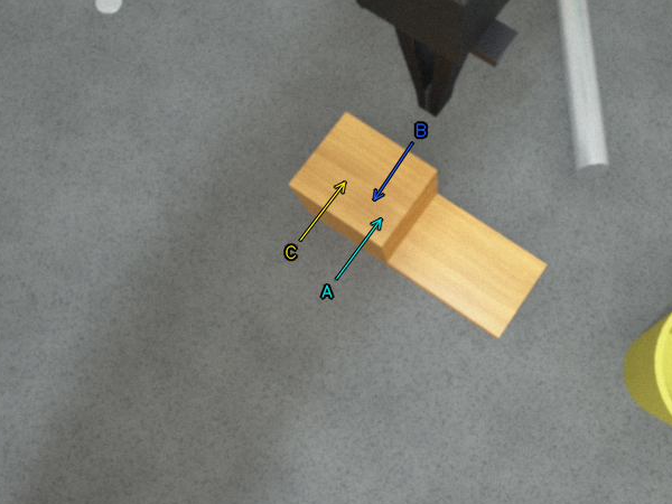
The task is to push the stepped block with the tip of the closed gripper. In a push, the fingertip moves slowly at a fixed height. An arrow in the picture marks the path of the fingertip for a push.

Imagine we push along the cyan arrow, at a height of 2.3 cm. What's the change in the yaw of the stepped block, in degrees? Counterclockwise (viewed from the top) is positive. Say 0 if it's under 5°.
0
